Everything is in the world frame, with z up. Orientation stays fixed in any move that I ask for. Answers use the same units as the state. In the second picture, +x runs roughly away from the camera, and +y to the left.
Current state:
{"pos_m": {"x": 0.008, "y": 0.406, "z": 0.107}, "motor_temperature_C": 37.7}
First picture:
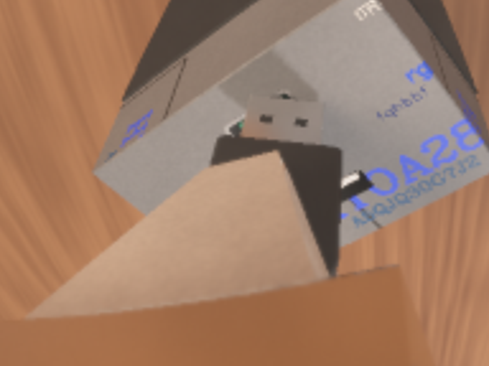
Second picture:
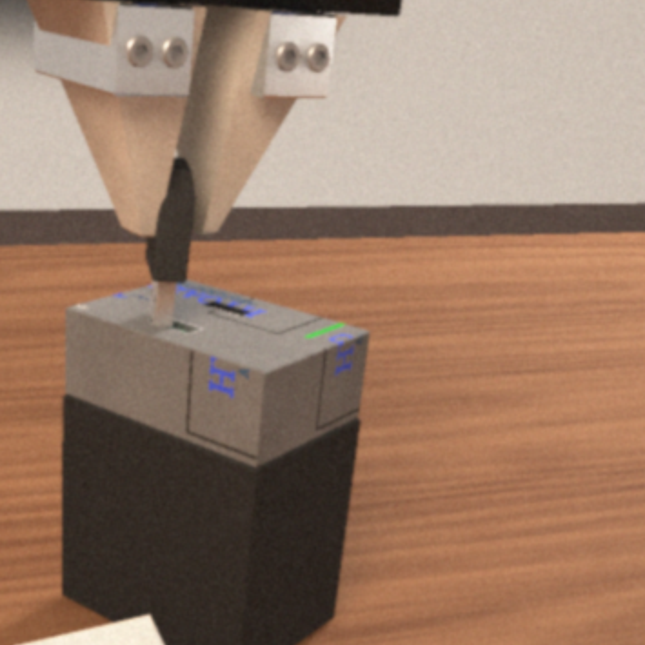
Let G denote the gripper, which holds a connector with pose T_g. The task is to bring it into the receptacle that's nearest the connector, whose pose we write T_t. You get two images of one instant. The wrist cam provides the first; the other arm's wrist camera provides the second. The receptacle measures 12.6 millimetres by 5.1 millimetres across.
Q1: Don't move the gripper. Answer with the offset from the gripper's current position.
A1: {"x": 0.000, "y": 0.000, "z": 0.000}
